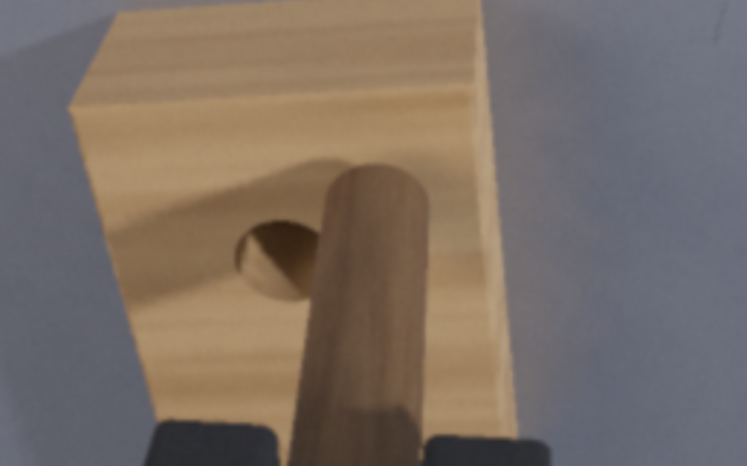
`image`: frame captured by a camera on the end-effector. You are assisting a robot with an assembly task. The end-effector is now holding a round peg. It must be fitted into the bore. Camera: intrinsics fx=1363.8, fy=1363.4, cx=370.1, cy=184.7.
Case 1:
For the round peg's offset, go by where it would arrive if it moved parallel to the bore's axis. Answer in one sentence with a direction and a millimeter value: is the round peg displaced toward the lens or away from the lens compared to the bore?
It is displaced 13 mm toward the lens.

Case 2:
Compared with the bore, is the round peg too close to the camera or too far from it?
Too close
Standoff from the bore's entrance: 0.4 cm
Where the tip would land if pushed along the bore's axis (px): (380,184)

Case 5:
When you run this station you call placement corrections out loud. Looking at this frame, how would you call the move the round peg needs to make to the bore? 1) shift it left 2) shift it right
1
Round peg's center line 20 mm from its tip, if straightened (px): (359,325)
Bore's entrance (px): (285,261)
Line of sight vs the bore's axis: 38.5 degrees
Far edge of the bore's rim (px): (278,301)
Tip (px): (376,207)
